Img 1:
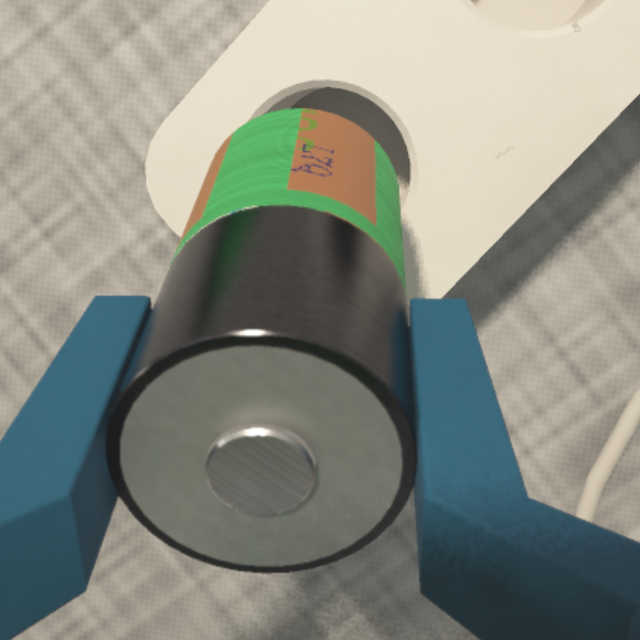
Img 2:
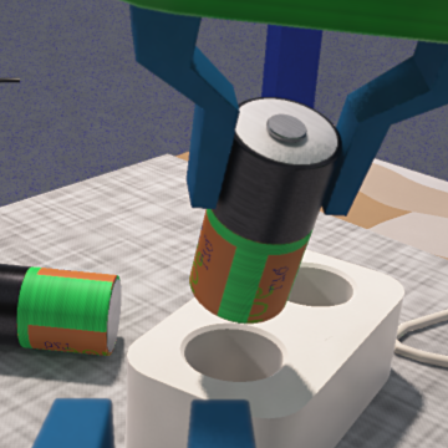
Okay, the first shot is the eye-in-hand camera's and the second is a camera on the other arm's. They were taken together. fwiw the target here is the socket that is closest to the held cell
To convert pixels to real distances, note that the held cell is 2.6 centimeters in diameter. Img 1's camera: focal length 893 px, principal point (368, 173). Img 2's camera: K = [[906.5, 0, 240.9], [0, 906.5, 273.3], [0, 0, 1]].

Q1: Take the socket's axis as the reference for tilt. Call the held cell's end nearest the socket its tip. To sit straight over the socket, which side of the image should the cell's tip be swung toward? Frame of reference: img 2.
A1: Right
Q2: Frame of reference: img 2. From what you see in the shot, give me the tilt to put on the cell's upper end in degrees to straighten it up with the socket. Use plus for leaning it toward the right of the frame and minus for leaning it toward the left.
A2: -8°
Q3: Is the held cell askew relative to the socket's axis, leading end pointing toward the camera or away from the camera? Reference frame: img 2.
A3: away
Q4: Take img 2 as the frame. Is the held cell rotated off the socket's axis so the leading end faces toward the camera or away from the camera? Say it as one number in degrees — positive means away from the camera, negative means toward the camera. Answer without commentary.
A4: 17
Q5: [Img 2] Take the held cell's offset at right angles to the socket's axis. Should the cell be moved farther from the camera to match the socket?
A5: Yes
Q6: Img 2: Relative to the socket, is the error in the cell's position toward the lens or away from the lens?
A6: Toward the lens
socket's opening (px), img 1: (324, 173)
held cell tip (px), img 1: (302, 198)
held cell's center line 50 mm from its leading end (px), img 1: (261, 464)
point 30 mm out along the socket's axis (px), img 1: (295, 200)
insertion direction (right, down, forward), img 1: [0.07, -0.11, 0.99]
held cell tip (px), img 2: (238, 287)
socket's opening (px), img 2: (234, 351)
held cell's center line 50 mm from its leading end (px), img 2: (285, 130)
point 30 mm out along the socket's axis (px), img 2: (242, 250)
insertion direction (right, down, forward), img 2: [-0.08, 0.88, 0.46]
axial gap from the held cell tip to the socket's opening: 20.2 mm
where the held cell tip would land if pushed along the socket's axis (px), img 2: (233, 353)
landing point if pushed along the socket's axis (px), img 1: (321, 180)
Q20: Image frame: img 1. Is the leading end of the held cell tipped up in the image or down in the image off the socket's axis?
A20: up
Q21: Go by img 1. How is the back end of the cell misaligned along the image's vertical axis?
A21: Tilted down
